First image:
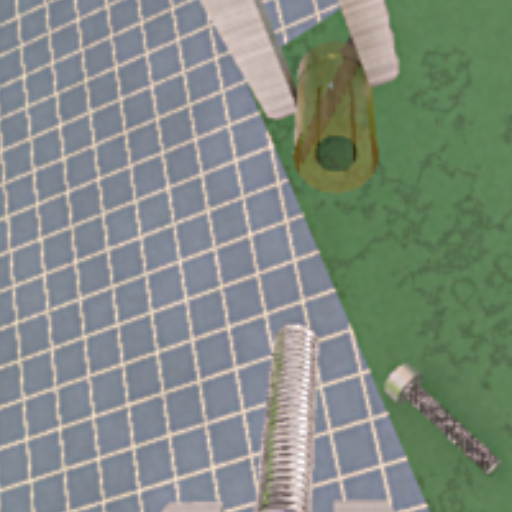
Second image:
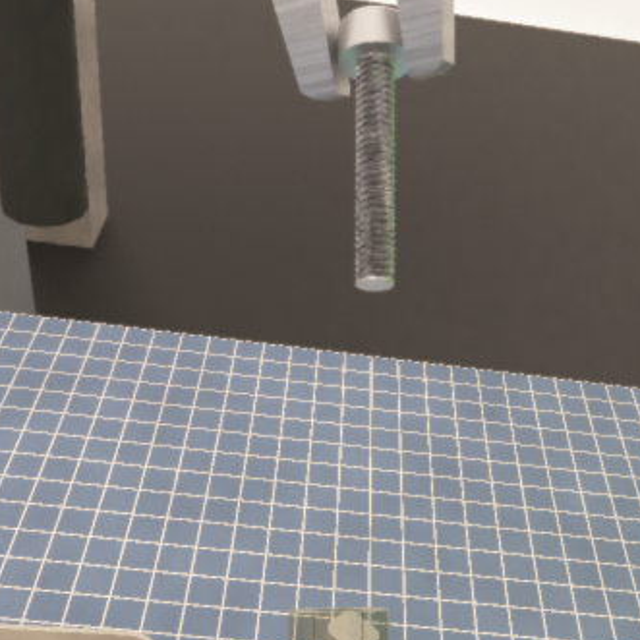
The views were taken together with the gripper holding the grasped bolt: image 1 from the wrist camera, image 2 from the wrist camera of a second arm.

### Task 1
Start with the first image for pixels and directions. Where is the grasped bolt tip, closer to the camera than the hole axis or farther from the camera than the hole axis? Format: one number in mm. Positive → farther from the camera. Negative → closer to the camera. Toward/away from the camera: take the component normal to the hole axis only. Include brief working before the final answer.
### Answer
The first image: leading end at [295, 342], hole at [336, 155]
The second image: leading end at [374, 285], hole at [338, 610]
Let g be the gap along the axis, d the offset away from the first image's camera, and s the offset to the right in the first image
s ≈ -7.2 mm
In the first image it looks 31.6 mm out along the axis: 0.46 g + 0.89 d + 0.03 s = 31.6
In the second image it looks 62.4 mm out along the axis: 1.0 g + 0.05 d + 0.02 s = 62.4
Solving: g = 62.4 mm, d = 3.5 mm
Answer: 3.5
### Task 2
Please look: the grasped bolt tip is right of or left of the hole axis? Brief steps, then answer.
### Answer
Leading end at [295, 342], hole at [336, 155]
Gap along the axis ≈ 62.5 mm
Pushed straight in, it lands at [303, 168]
Its miss has a component of 32.8 px left
Scale that way ≈ 4.58 px/mm
Offset = 32.8 / 4.58 = 7.2 mm
Answer: left
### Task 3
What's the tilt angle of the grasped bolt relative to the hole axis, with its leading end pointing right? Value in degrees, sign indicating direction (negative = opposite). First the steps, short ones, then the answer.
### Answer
Leading end at [295, 342]
30 mm back along its center line: [286, 466]
If it were straight, that would be at [290, 466]
The difference has a component of 4.6 px left
At about 6.82 px/mm, that's 4.6 / 6.82 = 0.7 mm
Its tail end leans asin(0.7 / 30) = 1° that way, so its leading end points right
Answer: 1
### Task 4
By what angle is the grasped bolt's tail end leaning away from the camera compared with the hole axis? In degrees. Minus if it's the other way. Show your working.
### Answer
If it were straight, the grasped bolt would be seen about 36° from end-on
It's seen about 36° from end-on
Its tail end leans 36 - 36 = 0°
Answer: 0
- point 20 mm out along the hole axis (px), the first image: [336, 201]
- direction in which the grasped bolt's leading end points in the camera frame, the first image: [0.04, -0.40, 0.92]
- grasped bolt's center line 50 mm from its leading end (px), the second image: [375, 45]
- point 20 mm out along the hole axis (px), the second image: [337, 502]
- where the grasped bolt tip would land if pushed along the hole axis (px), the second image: [380, 609]
